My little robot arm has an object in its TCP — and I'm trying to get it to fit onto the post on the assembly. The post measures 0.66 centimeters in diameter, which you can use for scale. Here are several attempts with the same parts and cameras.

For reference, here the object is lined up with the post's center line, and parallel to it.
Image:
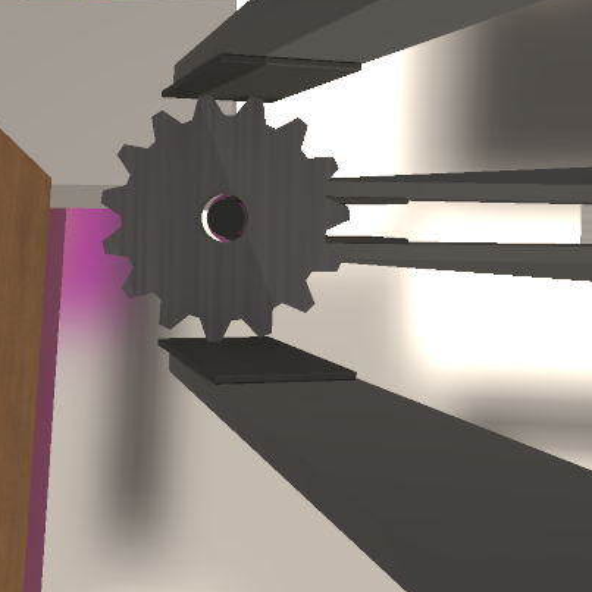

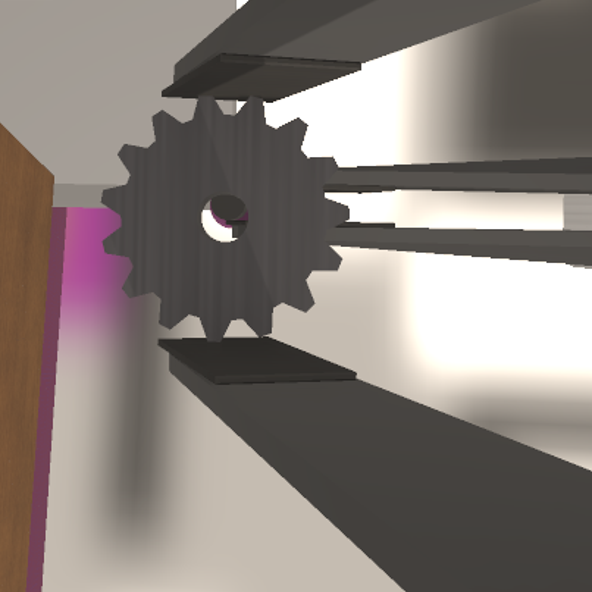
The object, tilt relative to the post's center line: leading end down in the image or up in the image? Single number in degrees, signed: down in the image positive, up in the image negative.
0

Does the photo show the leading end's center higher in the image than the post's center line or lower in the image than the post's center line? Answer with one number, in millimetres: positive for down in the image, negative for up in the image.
3
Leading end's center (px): (225, 218)
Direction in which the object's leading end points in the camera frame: [0.12, 0.01, 0.99]

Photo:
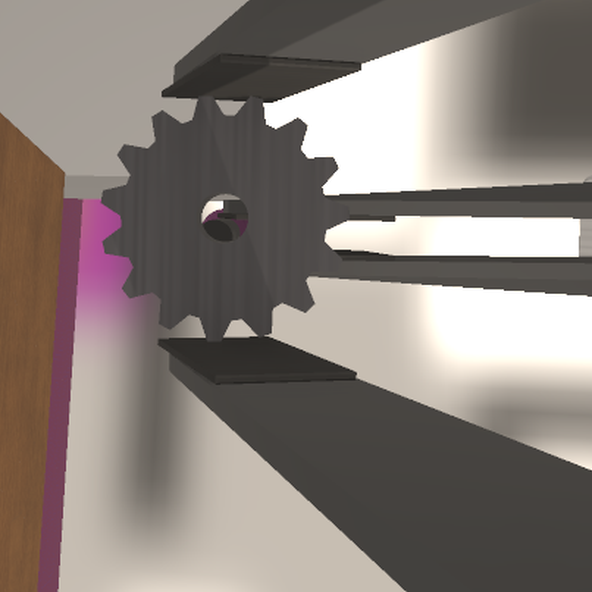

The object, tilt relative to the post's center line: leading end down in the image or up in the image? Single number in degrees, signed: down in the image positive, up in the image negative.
1

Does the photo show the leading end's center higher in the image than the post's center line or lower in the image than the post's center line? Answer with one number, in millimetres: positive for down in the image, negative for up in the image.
-4
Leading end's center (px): (225, 217)
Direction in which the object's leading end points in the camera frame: [0.12, 0.01, 0.99]

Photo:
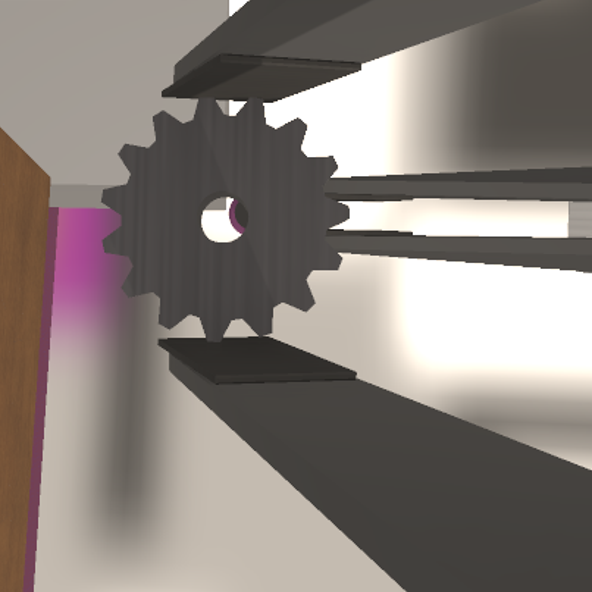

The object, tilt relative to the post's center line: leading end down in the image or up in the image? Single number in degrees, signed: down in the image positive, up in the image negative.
4

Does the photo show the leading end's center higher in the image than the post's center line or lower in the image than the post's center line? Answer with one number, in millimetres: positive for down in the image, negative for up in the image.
2
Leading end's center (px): (225, 221)
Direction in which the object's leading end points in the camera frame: [0.11, 0.07, 0.99]

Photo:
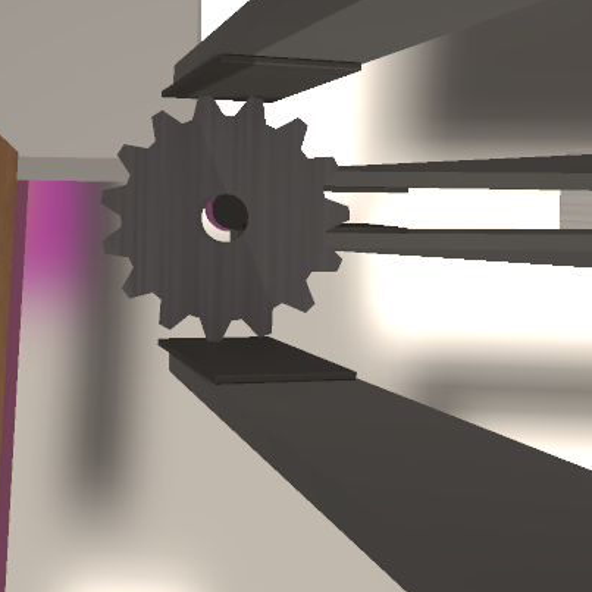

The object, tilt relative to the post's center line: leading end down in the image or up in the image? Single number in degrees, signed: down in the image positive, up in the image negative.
2

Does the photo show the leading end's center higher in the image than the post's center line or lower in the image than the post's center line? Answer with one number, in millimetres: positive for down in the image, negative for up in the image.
1
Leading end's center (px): (225, 217)
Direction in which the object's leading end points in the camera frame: [0.12, 0.01, 0.99]
